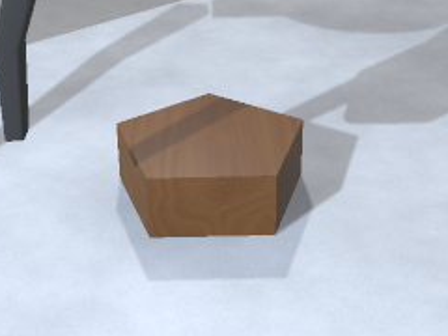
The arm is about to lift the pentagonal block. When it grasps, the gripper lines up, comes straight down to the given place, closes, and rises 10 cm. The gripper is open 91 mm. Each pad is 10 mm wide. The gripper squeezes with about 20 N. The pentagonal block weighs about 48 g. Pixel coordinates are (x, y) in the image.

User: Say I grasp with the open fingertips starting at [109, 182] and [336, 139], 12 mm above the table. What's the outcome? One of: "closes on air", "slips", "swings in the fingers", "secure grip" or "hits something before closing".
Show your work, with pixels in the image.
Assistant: Way in: clear.
The fingers overlap it by 11 mm from their tips.
Width at the pads: 67 mm
Once gripped, the pads press on it head-on.
Weight: about 48 g
Center of mass: [210, 163], 3 mm horizontally from the middle of where it's gripped
The pads can hold that.
Answer: secure grip
